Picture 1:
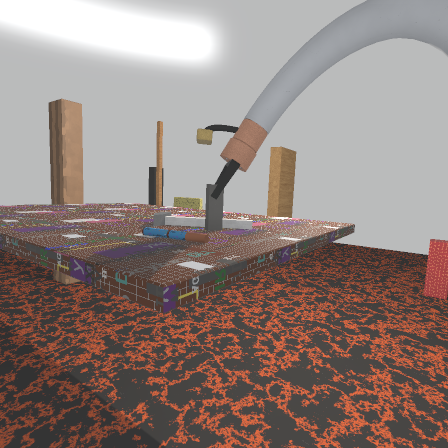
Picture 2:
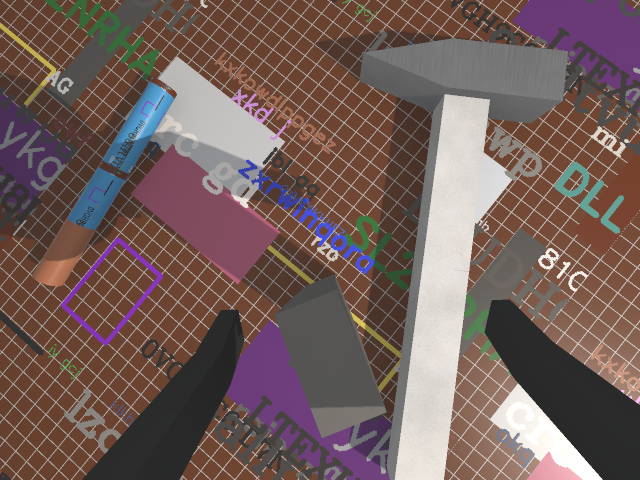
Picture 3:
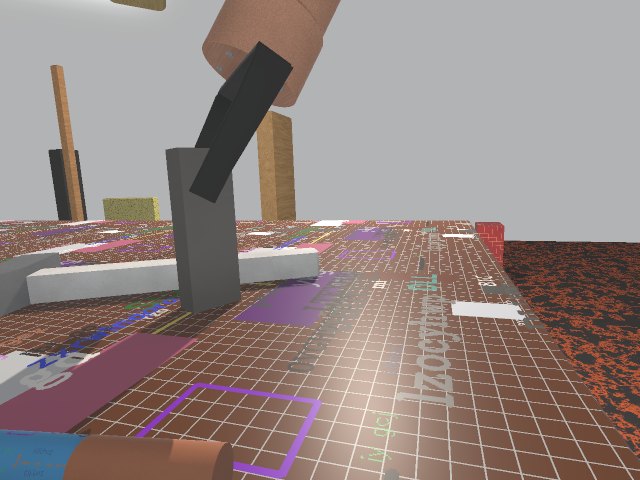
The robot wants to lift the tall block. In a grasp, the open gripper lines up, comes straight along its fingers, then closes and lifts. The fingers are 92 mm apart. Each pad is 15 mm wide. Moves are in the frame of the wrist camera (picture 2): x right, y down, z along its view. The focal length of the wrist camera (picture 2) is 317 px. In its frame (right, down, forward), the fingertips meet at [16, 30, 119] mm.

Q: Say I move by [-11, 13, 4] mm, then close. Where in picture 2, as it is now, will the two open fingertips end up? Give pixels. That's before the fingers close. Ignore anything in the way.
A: [215, 355] and [452, 348]

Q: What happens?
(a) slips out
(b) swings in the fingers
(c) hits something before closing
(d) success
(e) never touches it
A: d

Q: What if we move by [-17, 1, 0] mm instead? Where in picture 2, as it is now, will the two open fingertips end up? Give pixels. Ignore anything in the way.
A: [196, 326] and [441, 318]

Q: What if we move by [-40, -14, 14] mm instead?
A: [155, 284] and [373, 275]
